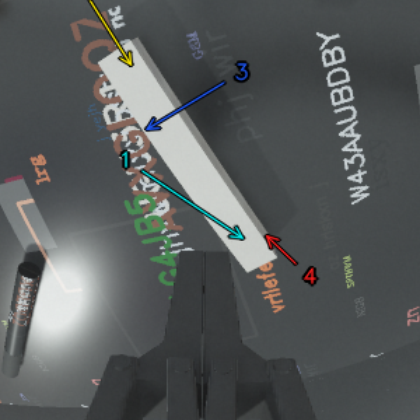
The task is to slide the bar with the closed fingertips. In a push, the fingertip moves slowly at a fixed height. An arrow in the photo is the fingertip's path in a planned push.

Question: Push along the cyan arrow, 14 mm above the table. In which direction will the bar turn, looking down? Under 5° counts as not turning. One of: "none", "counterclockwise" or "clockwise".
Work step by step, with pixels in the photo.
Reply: The push goes from (142, 171) to (242, 237).
In the photo, it goes mostly right.
The center of mass is at (194, 164).
The push's line passes below the center of mass.
Pushing right, below the center of mass, turns it counterclockwise.
Answer: counterclockwise
